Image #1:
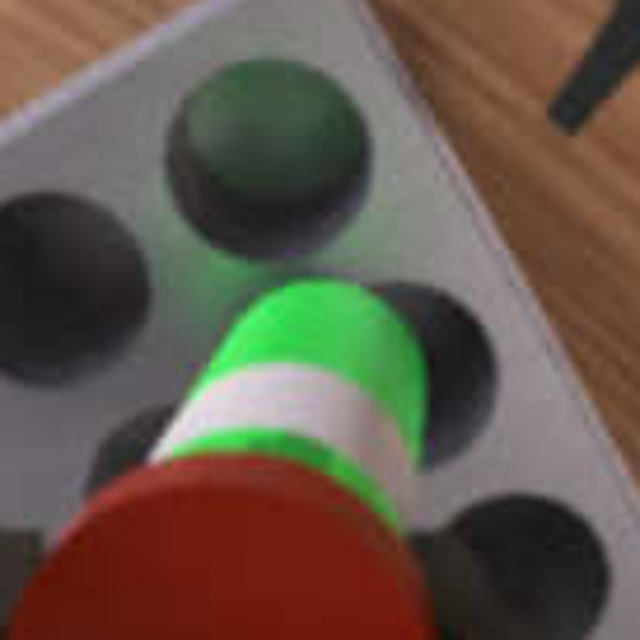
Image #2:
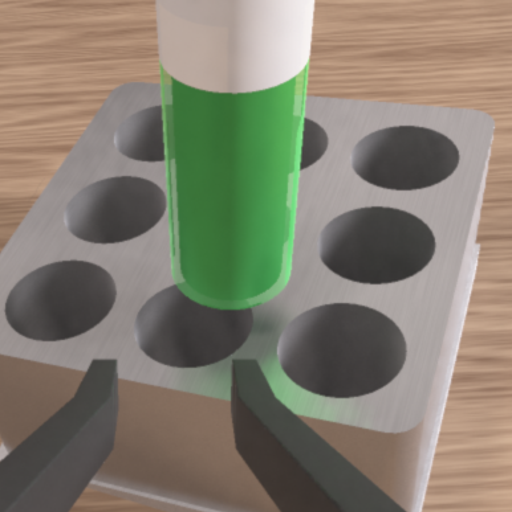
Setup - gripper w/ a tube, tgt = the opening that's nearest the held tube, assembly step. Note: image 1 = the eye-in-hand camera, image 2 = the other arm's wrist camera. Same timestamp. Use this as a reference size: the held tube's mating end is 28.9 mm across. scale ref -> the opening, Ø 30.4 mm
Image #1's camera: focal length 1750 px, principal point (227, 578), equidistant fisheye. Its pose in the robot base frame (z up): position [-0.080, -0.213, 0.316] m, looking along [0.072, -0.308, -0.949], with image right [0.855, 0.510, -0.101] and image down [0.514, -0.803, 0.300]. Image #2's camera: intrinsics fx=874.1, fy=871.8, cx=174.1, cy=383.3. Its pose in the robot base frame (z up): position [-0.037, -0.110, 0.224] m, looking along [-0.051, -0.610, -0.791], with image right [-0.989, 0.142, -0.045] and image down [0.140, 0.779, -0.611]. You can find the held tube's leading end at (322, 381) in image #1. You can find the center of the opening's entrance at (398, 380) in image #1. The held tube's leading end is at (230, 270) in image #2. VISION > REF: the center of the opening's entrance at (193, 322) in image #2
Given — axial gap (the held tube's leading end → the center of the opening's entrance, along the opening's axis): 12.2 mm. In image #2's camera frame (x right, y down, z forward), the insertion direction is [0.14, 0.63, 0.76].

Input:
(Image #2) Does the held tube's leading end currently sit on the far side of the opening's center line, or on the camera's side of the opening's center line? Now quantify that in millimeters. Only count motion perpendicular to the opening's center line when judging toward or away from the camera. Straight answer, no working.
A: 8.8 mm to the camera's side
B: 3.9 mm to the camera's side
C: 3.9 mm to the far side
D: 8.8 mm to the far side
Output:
C
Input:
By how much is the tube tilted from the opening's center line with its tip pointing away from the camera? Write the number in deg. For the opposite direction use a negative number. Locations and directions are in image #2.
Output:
+1
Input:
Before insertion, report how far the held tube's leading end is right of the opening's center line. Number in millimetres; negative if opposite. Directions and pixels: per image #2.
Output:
+11.2
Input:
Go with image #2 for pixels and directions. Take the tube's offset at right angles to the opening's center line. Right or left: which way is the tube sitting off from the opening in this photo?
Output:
right
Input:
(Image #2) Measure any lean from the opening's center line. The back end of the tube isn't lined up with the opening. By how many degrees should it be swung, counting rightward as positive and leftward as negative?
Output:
-6°
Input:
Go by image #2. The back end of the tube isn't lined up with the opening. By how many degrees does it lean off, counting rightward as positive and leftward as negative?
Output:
+6°
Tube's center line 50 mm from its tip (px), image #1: (291, 474)
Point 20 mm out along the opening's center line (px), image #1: (404, 420)
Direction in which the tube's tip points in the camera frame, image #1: [0.12, -0.32, 0.94]
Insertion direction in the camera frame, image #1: [0.05, -0.38, 0.92]
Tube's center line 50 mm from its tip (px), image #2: (233, 86)
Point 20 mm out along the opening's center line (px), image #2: (182, 264)
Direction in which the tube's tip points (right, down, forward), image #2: [0.04, 0.63, 0.77]
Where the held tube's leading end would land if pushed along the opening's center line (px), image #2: (235, 305)
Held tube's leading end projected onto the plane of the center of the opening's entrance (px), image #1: (322, 359)
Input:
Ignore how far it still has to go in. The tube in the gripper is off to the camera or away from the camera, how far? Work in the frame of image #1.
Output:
To the camera, 4.2 mm.
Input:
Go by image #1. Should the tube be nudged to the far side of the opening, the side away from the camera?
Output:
Yes
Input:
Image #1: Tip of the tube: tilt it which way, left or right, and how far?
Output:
4° to the left
